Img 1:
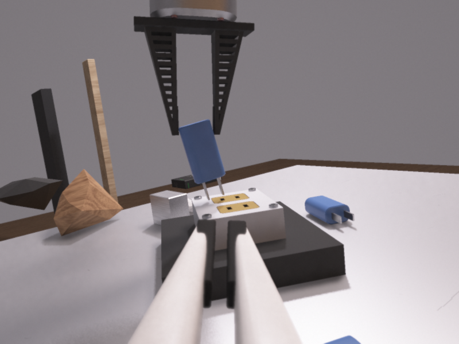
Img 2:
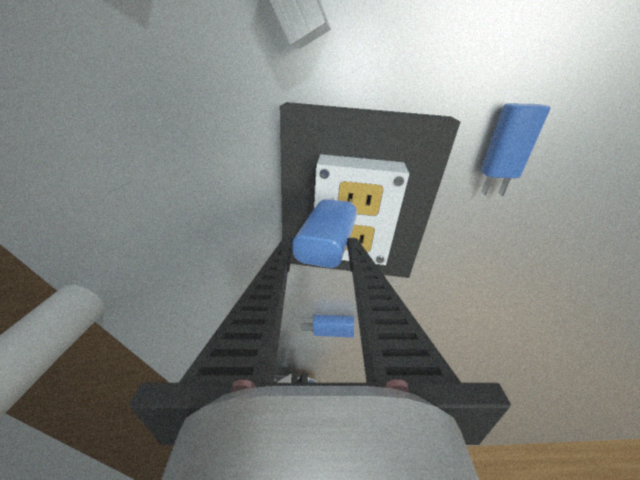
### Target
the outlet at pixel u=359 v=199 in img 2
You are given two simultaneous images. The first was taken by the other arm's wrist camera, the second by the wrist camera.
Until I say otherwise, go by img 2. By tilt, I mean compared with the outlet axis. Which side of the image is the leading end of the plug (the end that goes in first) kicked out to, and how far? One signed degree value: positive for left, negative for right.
-9°

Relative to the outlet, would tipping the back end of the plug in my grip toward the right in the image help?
Yes

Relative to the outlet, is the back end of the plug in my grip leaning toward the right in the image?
No

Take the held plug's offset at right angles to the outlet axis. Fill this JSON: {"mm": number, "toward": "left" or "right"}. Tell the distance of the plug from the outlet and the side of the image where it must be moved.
{"mm": 12.0, "toward": "right"}

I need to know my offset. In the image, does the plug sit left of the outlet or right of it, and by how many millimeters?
Left of it, 12.0 mm

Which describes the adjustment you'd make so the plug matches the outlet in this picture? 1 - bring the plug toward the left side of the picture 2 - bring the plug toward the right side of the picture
2
